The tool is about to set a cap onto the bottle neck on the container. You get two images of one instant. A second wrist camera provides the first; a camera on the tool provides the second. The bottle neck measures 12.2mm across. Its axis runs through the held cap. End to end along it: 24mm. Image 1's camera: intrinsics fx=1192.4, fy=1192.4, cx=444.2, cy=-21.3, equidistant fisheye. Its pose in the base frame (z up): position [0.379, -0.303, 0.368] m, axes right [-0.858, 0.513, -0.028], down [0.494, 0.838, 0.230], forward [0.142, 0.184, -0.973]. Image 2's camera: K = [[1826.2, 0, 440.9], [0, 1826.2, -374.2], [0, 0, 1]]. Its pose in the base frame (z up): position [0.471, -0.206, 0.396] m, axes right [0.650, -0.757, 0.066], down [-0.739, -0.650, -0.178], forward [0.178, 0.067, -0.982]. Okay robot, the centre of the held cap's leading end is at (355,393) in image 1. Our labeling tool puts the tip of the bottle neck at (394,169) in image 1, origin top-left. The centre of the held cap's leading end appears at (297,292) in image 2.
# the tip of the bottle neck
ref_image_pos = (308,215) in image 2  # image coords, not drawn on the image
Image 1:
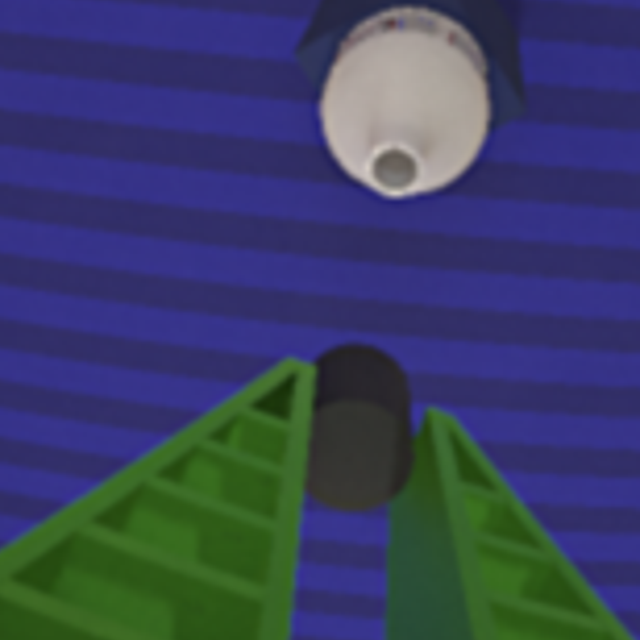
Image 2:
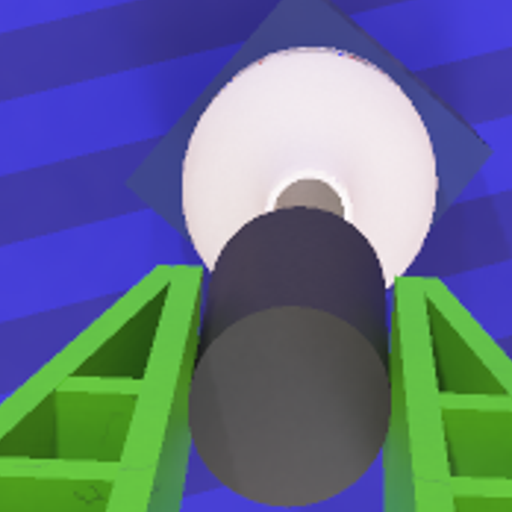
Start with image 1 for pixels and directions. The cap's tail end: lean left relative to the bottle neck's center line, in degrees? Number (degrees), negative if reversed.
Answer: -2
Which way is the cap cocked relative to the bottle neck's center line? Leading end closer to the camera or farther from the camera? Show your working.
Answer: Leading end at (355,393)
20 mm back along its center line: (352,446)
If it were straight, that would be at (341,470)
The difference has a component of 23.5 px closer to the camera
At about 5.66 px/mm, that's 23.5 / 5.66 = 4.2 mm
Its tail end leans asin(4.2 / 20) = 12° that way, so its leading end points farther from the camera
Answer: farther
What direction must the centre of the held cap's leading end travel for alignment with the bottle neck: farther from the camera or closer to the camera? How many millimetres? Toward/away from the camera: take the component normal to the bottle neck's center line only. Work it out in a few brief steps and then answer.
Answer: Leading end at (355,393), bottle neck at (394,169)
Gap along the axis ≈ 81.4 mm
Pushed straight on, it lands at (392,185)
Its miss has a component of 16.3 px farther from the camera
Scale that way ≈ 4.27 px/mm
Offset = 16.3 / 4.27 = 3.8 mm
Answer: closer, 3.8 mm
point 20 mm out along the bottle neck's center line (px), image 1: (387,208)
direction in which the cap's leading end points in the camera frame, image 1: [-0.05, -0.03, 1.00]
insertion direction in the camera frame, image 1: [0.03, -0.23, 0.97]
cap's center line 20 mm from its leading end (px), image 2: (291,386)
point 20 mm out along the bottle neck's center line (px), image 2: (307,236)
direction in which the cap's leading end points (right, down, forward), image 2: [-0.05, -0.03, 1.00]
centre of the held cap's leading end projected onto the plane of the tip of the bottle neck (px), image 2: (304,187)
